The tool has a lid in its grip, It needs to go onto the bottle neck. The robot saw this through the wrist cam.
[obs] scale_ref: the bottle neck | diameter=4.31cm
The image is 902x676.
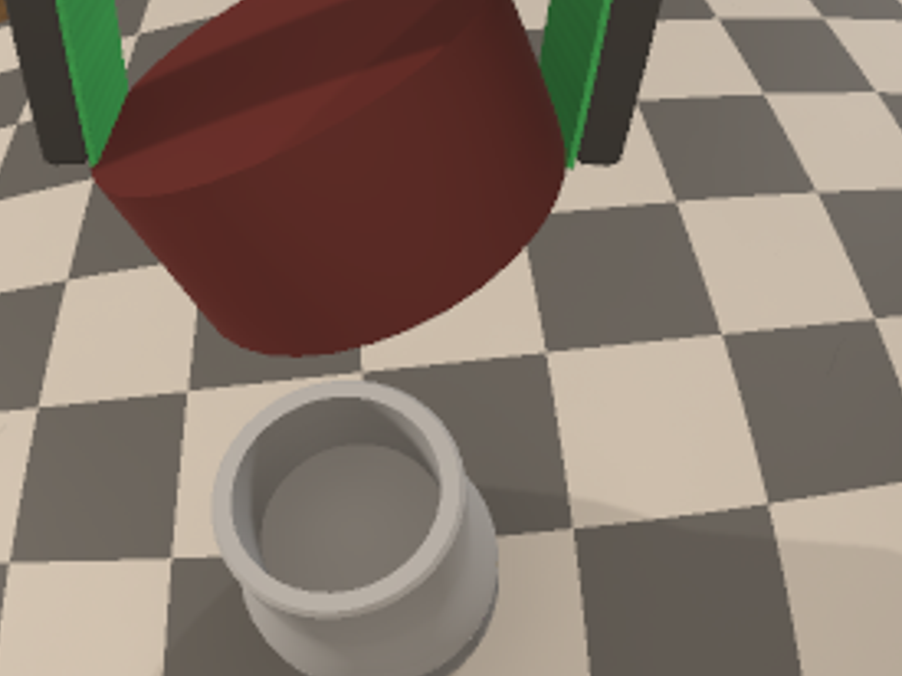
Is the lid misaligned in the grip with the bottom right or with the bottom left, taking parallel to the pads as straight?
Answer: Right

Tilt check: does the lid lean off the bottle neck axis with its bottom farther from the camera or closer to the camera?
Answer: Closer

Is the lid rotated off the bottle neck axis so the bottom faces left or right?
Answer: Right

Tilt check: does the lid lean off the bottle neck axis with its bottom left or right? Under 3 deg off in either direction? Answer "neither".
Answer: Right

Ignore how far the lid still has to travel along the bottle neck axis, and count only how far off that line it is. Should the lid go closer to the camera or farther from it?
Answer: Closer

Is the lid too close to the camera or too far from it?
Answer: Too far

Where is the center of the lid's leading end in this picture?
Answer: [372, 201]

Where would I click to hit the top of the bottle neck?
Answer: [333, 489]

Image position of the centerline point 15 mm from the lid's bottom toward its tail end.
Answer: [315, 103]

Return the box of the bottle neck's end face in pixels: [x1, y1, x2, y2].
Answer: [214, 382, 459, 611]

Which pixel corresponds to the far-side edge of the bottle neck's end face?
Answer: [304, 389]

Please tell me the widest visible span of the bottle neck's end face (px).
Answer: 250

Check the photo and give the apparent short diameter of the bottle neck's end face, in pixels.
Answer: 223

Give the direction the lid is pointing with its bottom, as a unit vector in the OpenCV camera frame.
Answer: [0.45, 0.60, 0.66]

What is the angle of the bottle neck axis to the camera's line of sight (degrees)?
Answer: 26

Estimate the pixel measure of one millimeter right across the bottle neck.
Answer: 6.1

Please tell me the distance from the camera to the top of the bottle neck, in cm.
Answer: 12.9 cm

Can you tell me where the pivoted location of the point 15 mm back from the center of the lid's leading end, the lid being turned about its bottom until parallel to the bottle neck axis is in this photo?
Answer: [349, 105]

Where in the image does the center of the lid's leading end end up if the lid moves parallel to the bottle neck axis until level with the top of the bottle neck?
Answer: [416, 402]

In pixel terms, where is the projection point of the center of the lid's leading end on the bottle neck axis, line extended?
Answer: [248, 314]

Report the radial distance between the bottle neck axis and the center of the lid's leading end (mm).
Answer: 21
